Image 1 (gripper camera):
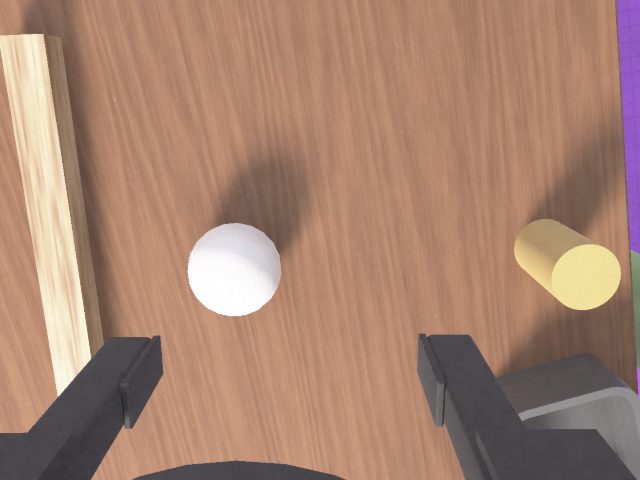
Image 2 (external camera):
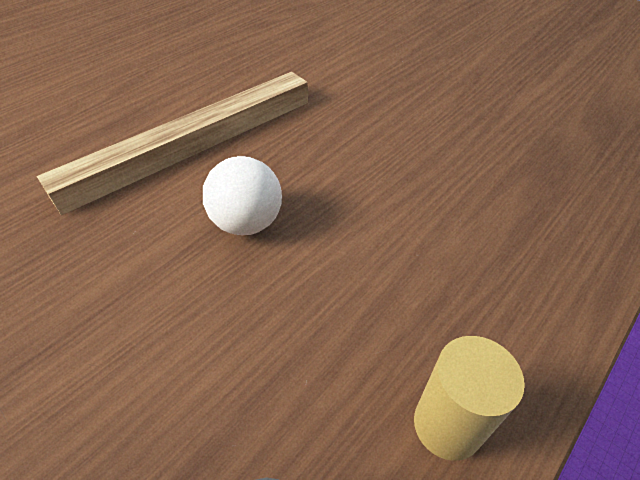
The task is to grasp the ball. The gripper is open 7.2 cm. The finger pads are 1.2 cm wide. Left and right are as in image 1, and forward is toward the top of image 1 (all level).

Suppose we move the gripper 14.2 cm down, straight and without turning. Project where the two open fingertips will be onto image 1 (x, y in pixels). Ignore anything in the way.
[235, 234] and [374, 233]

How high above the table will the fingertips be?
3.7 cm

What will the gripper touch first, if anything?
The ball

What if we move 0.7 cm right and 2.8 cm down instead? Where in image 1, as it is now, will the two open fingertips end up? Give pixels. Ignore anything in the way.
[205, 317] and [425, 315]

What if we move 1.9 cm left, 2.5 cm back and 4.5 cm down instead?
[148, 362] and [343, 361]
